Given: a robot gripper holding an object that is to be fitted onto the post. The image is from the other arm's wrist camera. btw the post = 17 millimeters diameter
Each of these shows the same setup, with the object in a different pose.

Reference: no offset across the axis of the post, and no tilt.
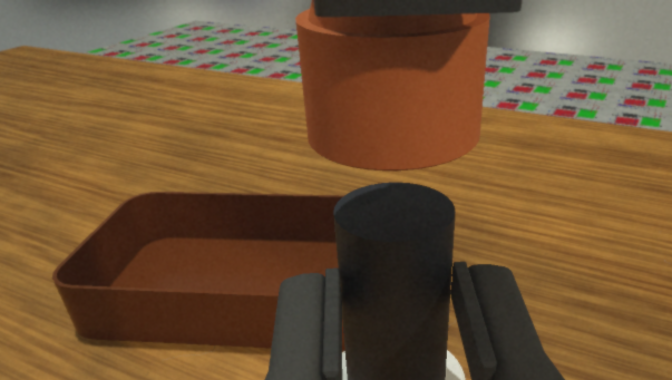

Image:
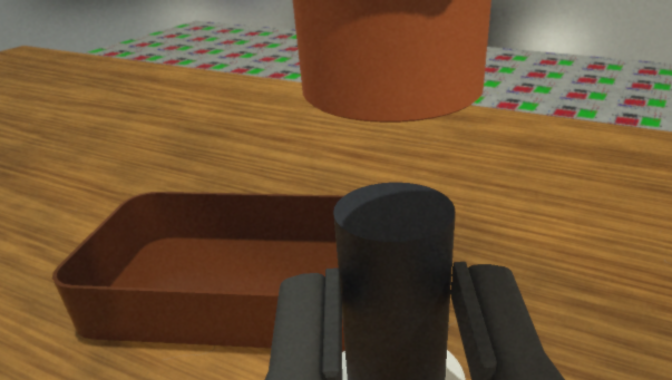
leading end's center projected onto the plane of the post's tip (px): (393, 209)
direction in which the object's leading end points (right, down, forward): [0.02, 0.80, 0.60]

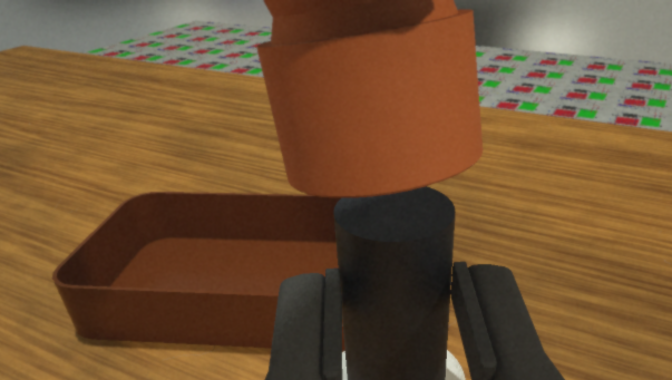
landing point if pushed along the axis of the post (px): (386, 249)
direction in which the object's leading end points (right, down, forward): [0.15, 0.89, 0.44]

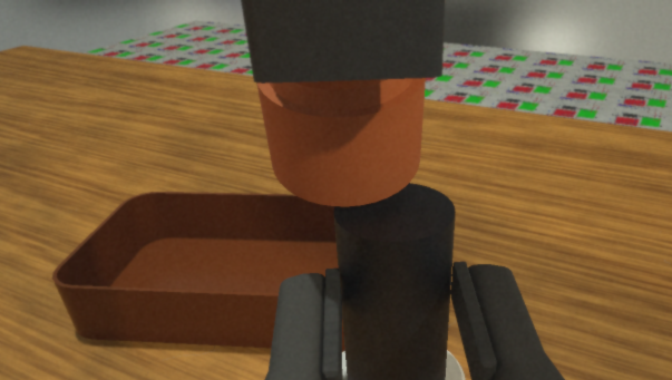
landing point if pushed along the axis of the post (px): (347, 181)
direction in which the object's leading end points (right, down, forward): [0.00, 0.66, 0.75]

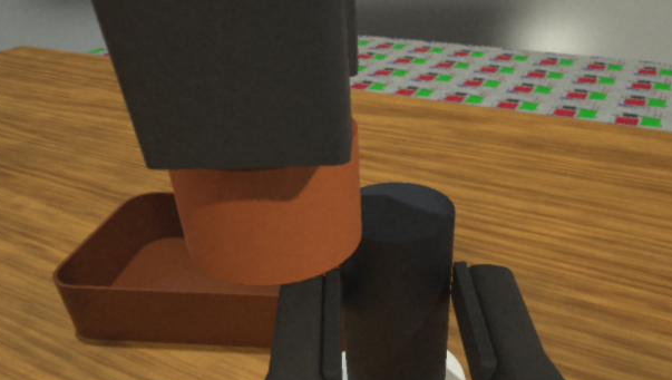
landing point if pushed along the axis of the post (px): (277, 238)
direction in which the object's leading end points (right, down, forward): [0.01, 0.82, 0.57]

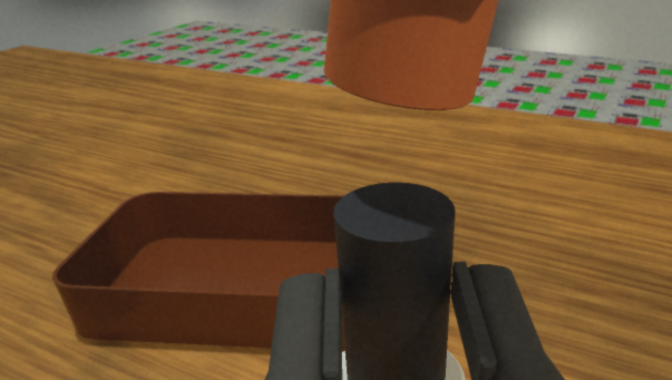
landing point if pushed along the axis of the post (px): (399, 169)
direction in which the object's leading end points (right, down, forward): [-0.16, 0.82, 0.55]

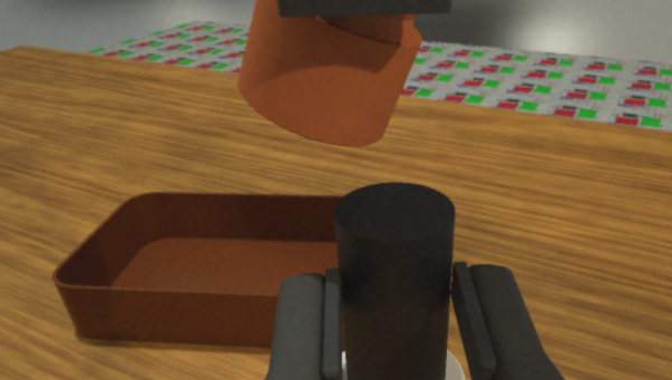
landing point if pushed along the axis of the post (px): (319, 175)
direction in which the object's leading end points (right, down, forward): [-0.36, 0.74, 0.56]
